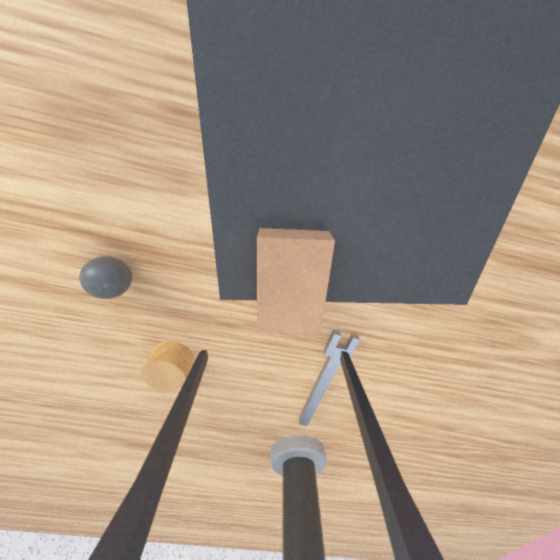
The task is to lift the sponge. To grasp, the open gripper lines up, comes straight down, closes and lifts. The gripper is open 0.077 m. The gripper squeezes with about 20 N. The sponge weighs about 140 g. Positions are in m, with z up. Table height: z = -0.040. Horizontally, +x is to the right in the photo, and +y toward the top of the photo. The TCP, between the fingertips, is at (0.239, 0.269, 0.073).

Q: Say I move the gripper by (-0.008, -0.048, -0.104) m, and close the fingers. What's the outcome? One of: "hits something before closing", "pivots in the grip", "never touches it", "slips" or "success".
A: hits something before closing

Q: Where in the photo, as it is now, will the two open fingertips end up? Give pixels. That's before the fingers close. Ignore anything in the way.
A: (233, 315) and (305, 316)

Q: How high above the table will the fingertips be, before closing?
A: 0.010 m

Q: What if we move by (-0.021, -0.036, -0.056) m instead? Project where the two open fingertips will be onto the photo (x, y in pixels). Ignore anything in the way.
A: (206, 336) and (296, 337)

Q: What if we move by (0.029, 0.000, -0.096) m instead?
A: (266, 278) and (348, 279)

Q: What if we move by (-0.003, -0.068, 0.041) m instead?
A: (199, 499) and (336, 500)

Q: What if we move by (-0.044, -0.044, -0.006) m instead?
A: (155, 394) and (267, 395)

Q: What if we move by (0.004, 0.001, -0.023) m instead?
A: (222, 326) and (338, 327)

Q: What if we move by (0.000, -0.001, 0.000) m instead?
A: (207, 354) and (340, 355)

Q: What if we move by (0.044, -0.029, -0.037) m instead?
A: (282, 346) and (381, 347)

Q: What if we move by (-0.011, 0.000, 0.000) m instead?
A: (188, 353) and (321, 355)
